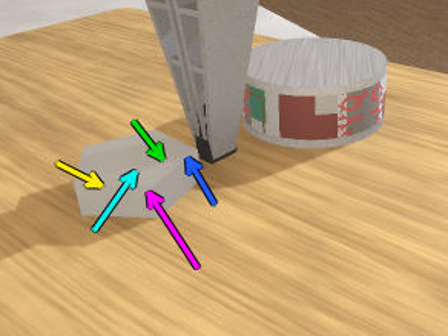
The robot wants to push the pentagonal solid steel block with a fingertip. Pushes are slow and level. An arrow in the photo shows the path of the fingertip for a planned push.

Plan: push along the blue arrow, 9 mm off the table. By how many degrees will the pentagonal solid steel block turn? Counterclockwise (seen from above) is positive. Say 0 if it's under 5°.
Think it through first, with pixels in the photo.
The push goes from [213, 203] to [188, 159].
In the photo, it goes mostly up.
The center of mass is at [136, 172].
The push's line passes right of the center of mass.
Pushing up, right of the center of mass, turns it counterclockwise.
Answer: 28
